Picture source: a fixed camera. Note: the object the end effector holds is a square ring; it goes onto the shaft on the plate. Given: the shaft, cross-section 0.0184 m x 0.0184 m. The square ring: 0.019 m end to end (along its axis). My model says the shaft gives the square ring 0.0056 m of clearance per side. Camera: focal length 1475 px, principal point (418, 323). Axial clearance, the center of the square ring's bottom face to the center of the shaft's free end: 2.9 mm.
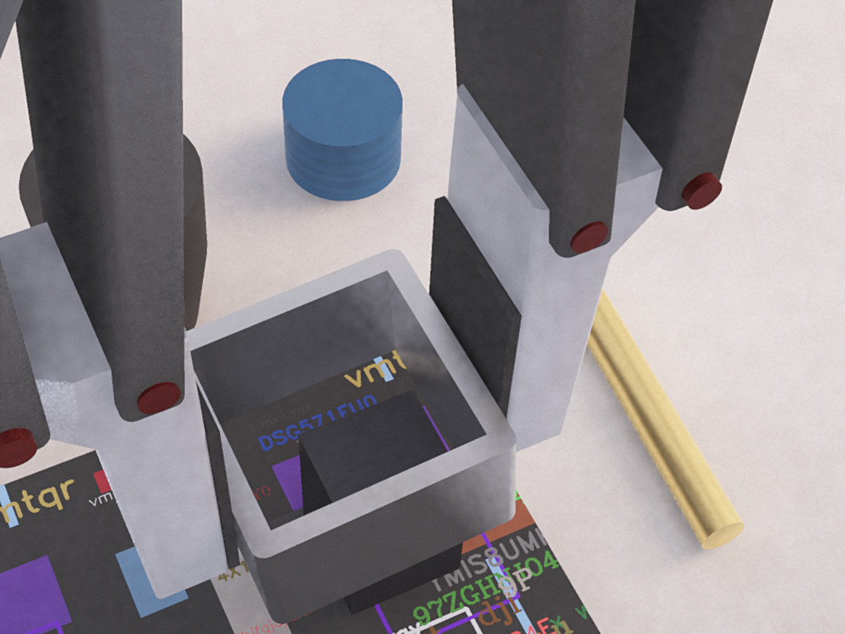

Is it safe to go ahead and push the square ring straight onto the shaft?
Not yet. Tilt the square ring's top 4 deg right, pivoting on its leading end. Shift the square ring 5.3 mm right. Then guide it straight on.

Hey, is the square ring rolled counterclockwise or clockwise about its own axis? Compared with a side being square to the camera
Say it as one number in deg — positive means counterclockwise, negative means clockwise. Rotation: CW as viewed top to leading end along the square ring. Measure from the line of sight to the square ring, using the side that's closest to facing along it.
16
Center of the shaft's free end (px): (382, 461)
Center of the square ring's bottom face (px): (345, 467)
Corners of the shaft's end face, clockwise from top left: (297, 434), (412, 389), (469, 489), (350, 538)
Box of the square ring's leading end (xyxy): [179, 326, 519, 629]
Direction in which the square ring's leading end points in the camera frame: [0.04, 0.58, 0.81]
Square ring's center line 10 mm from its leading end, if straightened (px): (344, 430)
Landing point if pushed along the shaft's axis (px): (345, 478)
